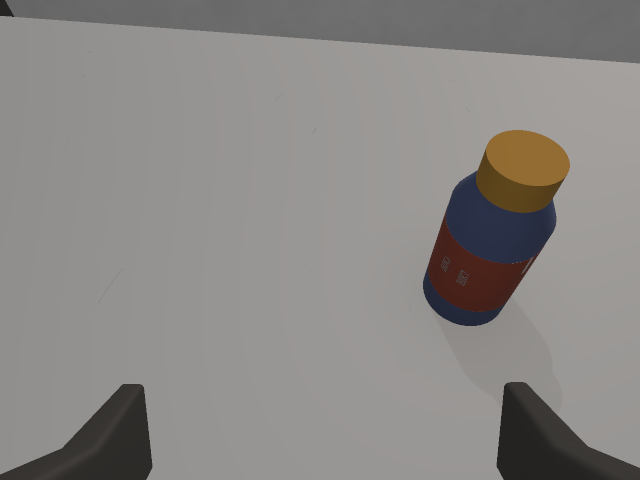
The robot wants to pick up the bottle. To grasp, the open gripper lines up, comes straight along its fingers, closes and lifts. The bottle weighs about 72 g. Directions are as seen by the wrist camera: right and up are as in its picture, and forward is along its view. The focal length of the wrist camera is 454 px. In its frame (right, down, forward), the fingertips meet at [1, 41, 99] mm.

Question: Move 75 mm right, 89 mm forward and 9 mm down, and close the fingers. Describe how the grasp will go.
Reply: The fingers miss it, and close on air.

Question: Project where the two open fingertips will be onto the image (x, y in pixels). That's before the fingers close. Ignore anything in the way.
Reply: [409, 362] and [595, 361]

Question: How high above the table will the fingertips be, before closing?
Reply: 19 mm

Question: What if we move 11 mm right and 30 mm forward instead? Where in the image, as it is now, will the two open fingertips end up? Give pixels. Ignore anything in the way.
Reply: [227, 384] and [497, 383]
